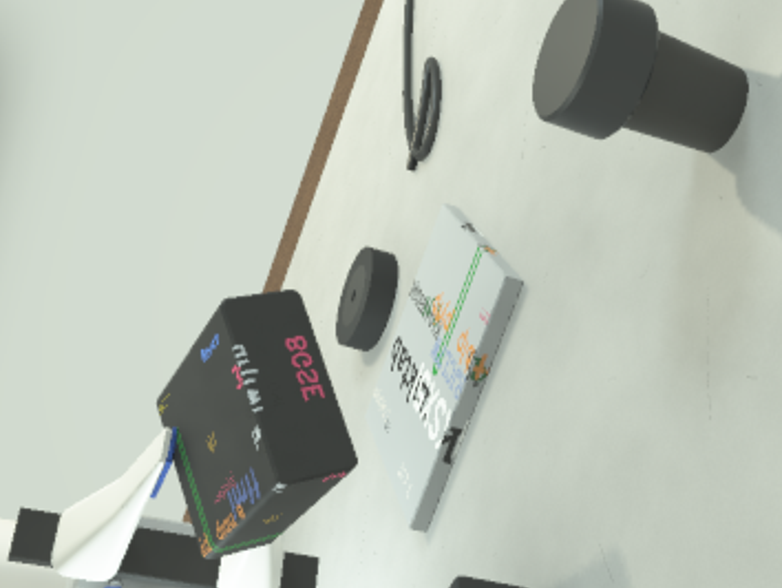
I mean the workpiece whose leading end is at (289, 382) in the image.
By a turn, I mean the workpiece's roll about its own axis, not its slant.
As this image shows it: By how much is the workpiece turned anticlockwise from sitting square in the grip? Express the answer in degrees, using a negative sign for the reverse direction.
26
